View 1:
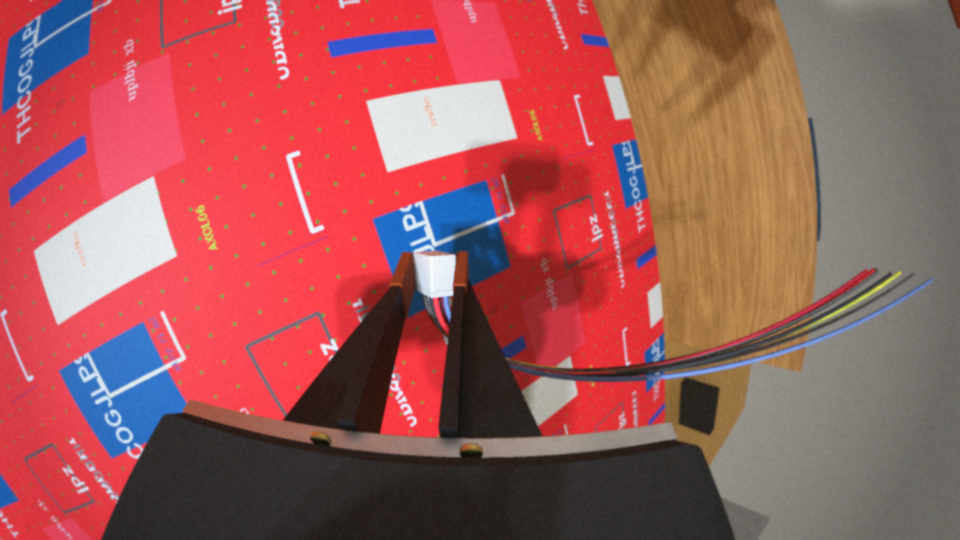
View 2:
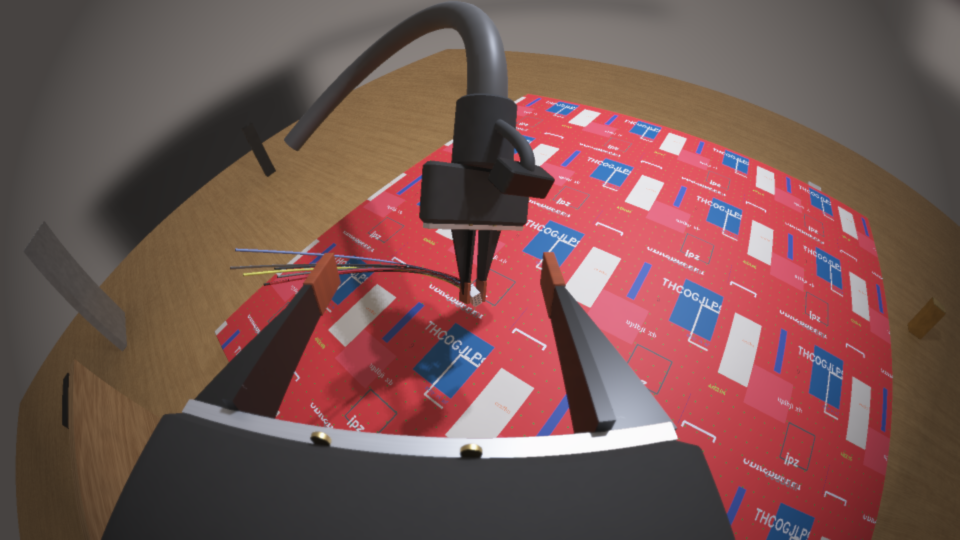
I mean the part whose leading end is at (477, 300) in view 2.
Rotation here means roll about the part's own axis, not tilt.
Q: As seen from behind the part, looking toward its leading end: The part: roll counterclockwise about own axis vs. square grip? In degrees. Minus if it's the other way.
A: -31

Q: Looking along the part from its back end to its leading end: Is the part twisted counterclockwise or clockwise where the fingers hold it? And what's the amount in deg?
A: 31 degrees clockwise
